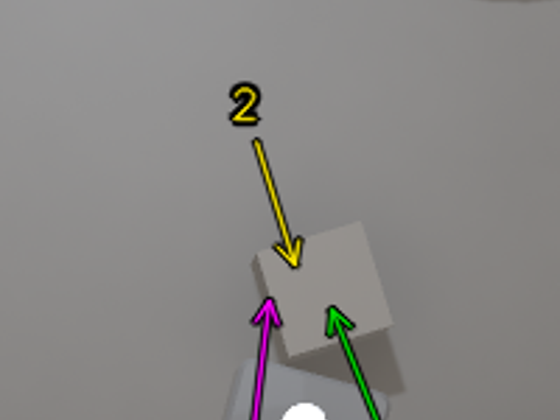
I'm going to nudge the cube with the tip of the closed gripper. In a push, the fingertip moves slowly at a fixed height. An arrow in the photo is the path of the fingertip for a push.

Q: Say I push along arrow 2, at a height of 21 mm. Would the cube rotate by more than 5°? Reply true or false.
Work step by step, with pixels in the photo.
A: The push goes from [256, 141] to [294, 264].
In the photo, it goes mostly down.
The center of mass is at [320, 294].
The push's line passes left of the center of mass.
Pushing down, left of the center of mass, turns it counterclockwise.
Answer: true
